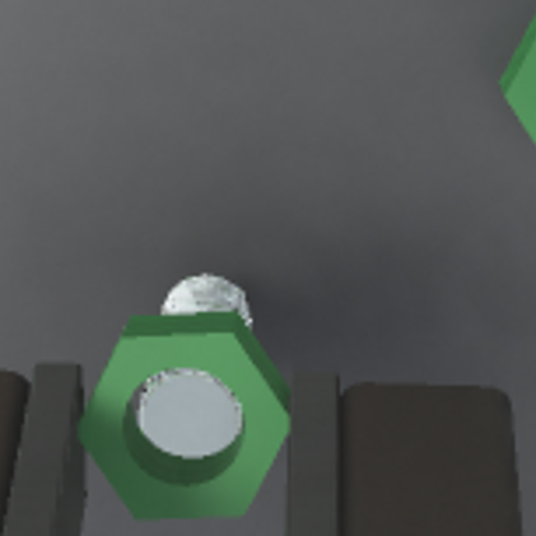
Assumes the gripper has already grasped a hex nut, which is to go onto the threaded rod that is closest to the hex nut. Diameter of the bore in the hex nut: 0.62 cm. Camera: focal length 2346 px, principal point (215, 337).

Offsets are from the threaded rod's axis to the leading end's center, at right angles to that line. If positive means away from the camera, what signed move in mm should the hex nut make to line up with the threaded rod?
+4 mm
